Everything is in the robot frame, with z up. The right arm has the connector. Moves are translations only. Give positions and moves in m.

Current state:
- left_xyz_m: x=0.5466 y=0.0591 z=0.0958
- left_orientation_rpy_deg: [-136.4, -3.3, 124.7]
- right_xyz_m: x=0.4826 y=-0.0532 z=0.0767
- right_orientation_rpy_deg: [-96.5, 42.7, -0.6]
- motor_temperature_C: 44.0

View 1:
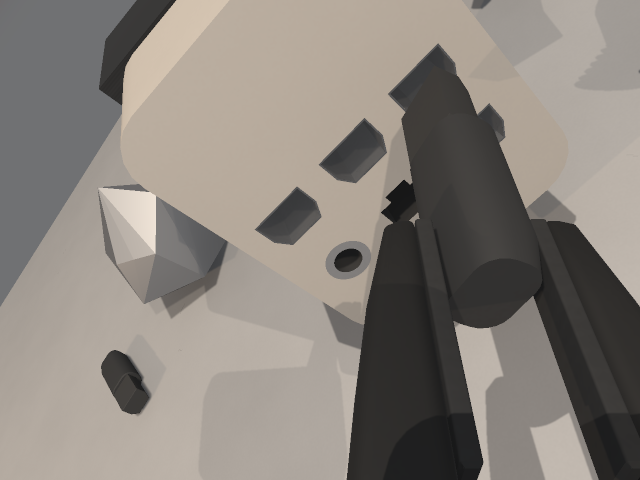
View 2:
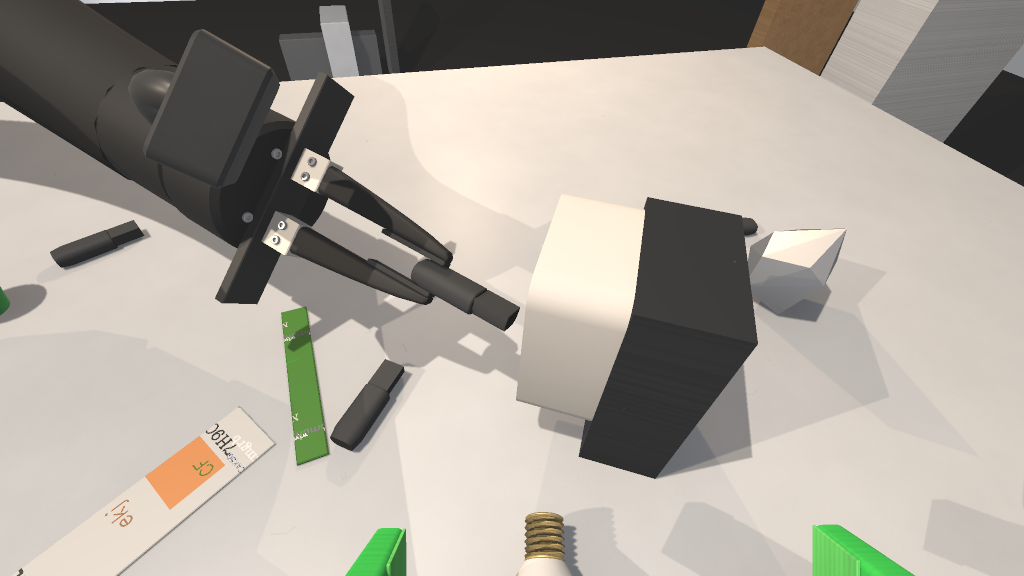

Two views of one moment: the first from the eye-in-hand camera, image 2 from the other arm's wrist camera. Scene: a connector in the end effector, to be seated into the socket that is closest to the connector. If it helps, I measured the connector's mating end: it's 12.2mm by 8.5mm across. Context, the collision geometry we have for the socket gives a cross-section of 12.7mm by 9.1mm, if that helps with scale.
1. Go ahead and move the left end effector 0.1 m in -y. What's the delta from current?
x=0.0000 y=-0.1000 z=0.0000

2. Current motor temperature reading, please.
44.0 C
